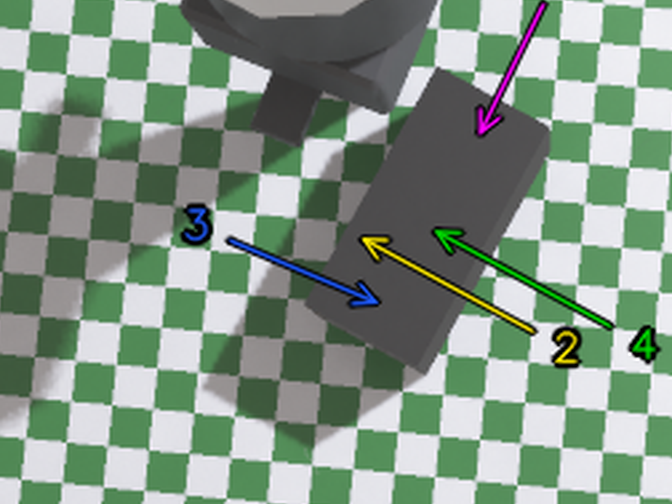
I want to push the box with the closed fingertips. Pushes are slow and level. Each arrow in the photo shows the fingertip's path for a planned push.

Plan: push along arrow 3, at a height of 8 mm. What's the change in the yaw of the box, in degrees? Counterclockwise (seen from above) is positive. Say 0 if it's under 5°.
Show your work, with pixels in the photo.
The push goes from (229, 240) to (375, 302).
In the photo, it goes mostly right.
The center of mass is at (431, 225). Projected to the push's height, it's at (433, 230).
The push's line passes below the center of mass.
Pushing right, below the center of mass, turns it counterclockwise.
Answer: 21
